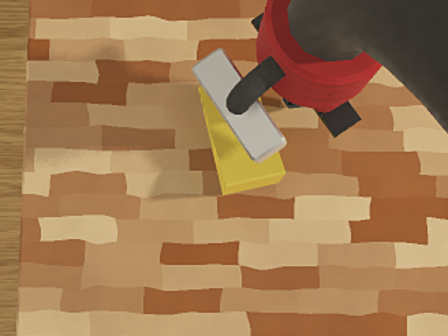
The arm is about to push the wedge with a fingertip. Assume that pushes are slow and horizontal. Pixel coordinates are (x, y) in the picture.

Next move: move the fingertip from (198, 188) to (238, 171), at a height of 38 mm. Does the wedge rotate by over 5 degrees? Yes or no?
Yes
